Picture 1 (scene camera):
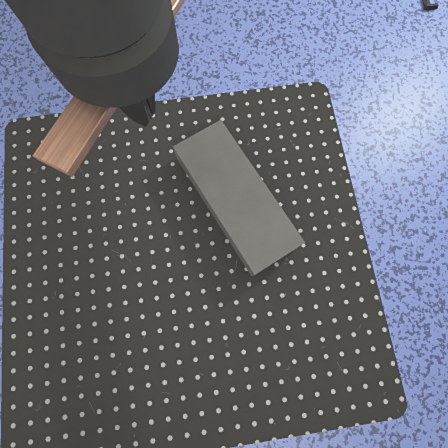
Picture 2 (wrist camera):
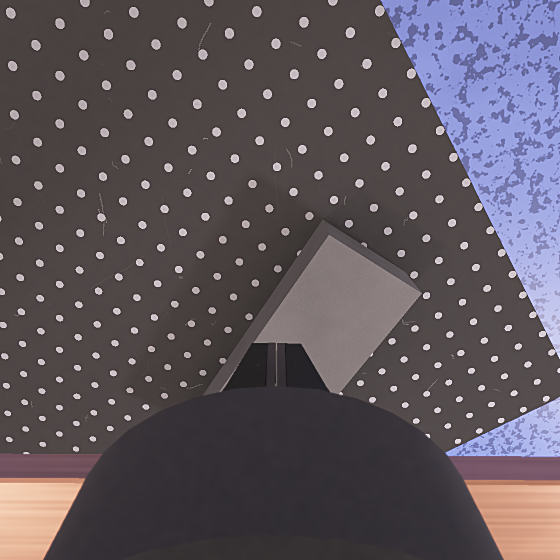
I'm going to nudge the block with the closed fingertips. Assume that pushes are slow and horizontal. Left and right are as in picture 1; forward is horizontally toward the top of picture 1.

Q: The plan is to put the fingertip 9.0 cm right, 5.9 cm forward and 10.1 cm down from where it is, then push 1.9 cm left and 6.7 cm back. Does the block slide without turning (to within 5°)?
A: No.
